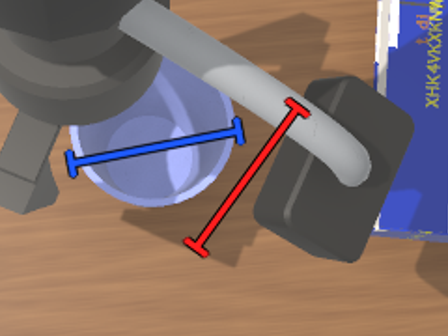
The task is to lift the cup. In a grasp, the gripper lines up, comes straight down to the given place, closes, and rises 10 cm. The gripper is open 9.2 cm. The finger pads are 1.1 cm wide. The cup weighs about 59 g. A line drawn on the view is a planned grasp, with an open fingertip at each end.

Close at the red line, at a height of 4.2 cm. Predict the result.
The fingers miss it, and close on air.
